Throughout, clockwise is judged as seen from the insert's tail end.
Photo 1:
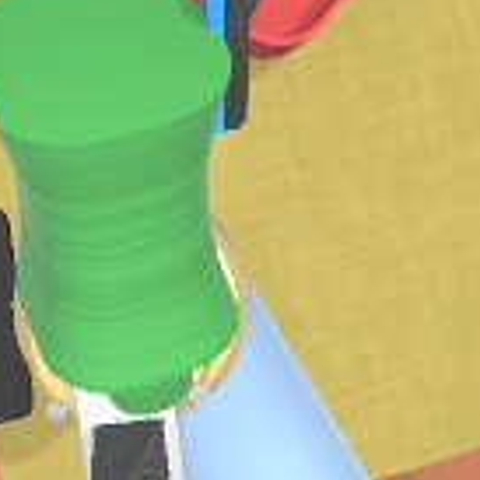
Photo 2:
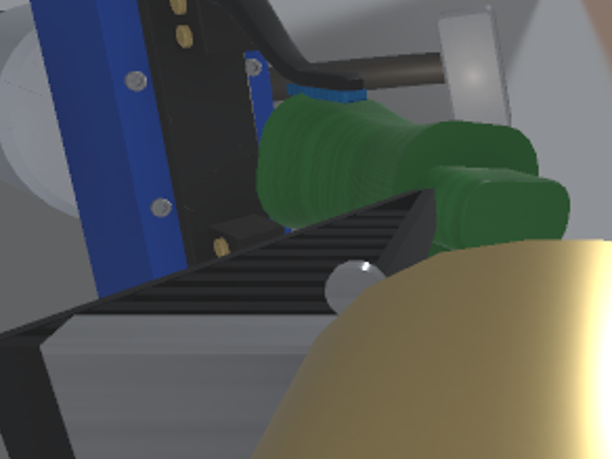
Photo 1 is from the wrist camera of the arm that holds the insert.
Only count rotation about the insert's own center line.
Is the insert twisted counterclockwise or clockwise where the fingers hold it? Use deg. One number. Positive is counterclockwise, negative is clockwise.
14
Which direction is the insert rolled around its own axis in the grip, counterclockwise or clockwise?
Counterclockwise
